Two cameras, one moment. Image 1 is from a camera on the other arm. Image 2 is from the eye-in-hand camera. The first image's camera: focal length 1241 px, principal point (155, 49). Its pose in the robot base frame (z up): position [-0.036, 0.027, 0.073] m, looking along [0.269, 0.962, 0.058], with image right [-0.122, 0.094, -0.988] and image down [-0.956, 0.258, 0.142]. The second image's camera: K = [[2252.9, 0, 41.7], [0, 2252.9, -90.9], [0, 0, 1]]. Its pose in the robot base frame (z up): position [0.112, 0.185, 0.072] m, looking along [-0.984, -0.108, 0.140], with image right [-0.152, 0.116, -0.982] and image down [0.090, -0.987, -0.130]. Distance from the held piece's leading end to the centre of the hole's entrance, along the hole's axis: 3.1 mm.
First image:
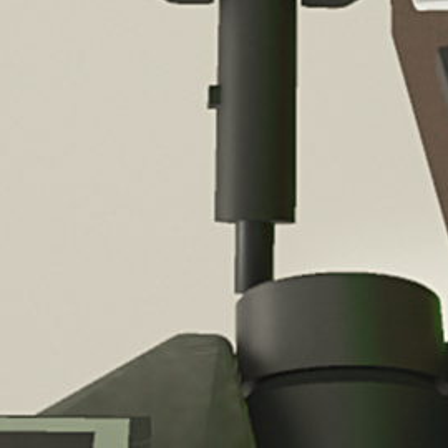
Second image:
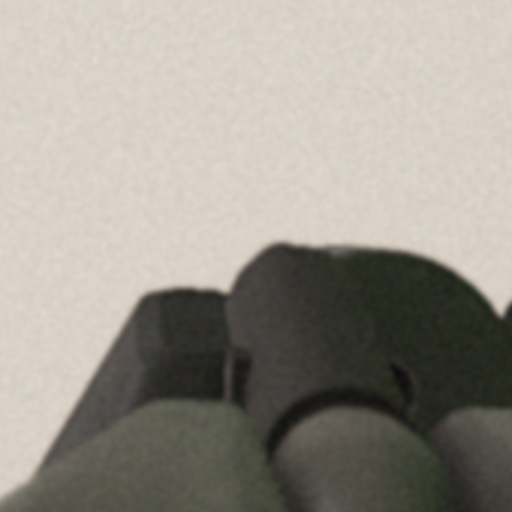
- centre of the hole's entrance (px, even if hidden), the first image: (336, 303)
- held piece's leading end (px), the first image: (254, 295)
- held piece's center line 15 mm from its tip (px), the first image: (256, 140)
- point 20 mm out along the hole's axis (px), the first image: (324, 103)
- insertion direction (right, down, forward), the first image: [-0.01, 0.87, -0.48]
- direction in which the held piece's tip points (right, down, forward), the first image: [-0.03, 0.98, -0.20]
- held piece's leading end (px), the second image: (281, 269)
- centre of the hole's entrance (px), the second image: (382, 393)
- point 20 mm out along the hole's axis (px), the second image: (431, 420)
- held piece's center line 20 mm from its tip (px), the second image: (318, 390)
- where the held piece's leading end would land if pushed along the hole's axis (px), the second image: (276, 268)
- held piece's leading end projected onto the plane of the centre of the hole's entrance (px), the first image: (255, 326)

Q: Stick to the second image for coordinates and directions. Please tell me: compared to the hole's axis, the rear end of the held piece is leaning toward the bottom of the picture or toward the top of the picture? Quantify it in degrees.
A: 18° down

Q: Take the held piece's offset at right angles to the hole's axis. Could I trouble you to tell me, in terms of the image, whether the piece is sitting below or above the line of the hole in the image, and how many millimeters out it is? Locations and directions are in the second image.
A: Above, 8 mm

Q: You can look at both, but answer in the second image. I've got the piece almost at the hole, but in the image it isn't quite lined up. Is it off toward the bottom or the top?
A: top

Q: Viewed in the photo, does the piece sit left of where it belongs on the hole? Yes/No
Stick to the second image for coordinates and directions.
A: Yes

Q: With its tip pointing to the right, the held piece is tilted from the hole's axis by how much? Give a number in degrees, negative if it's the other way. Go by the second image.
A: -1

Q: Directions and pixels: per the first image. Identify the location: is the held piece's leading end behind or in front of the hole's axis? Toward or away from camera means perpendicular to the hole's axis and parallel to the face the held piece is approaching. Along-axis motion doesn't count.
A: behind

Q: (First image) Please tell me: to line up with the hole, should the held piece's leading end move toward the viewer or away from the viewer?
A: toward

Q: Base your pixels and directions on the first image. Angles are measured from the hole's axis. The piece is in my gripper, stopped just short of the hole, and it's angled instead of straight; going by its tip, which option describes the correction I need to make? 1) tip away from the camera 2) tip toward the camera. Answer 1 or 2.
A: 2

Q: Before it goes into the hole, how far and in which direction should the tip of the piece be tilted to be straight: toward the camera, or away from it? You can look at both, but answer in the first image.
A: 17° toward the camera
